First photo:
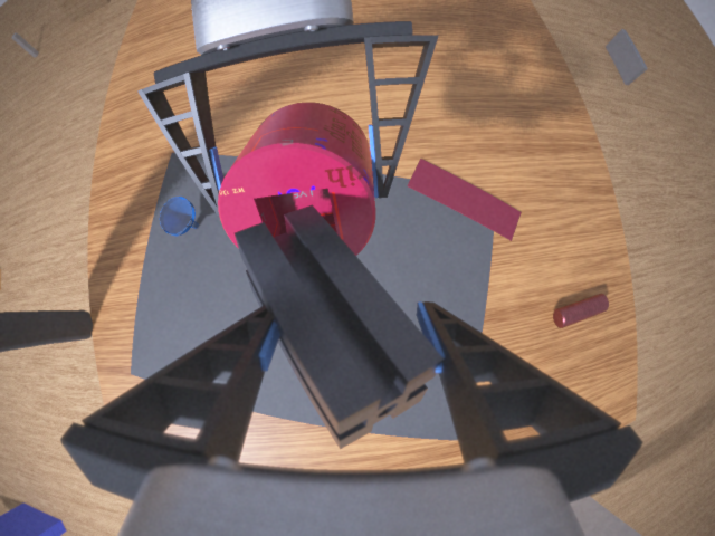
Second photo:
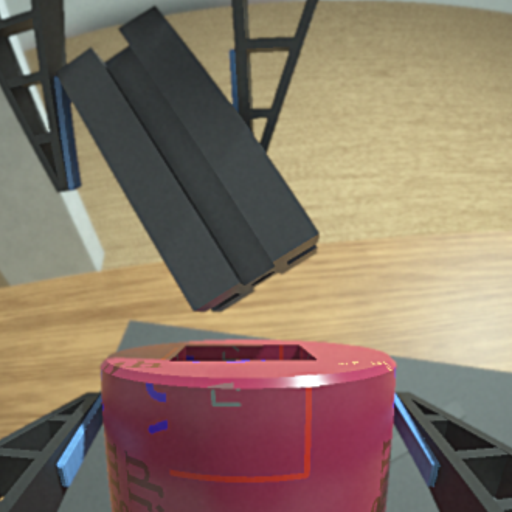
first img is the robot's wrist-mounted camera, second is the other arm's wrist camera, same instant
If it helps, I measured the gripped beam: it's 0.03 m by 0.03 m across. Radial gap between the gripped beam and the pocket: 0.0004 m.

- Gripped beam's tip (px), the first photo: (279, 249)
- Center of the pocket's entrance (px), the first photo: (298, 223)
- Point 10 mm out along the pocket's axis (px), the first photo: (295, 239)
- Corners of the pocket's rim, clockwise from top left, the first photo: (253, 198), (328, 188), (340, 247), (274, 254)
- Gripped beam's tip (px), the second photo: (263, 278)
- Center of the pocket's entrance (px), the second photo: (243, 351)
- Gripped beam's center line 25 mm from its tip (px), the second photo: (208, 191)
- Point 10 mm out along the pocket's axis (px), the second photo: (242, 309)
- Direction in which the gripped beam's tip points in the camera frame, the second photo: [0.52, 0.86, -0.02]
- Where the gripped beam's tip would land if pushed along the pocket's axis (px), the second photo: (263, 352)
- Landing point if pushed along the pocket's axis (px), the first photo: (286, 221)
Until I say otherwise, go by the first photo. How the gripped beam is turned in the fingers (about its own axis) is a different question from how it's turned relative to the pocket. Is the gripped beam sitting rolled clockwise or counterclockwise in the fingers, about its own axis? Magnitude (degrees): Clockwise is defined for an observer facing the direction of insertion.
1° clockwise
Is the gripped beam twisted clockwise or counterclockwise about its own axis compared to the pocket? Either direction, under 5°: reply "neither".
Clockwise
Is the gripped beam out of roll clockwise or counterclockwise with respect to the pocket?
Clockwise
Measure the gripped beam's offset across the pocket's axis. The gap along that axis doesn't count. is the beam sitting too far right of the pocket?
no
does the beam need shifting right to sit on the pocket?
yes
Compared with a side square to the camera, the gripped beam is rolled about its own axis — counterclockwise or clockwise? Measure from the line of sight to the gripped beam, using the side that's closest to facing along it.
Clockwise
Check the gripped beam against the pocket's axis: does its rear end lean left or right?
Right
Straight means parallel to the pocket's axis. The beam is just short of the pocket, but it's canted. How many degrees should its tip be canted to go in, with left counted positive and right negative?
-31°
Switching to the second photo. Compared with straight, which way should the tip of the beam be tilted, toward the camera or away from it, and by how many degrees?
Away from the camera, 7°
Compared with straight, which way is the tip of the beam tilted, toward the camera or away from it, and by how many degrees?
Toward the camera, 7°
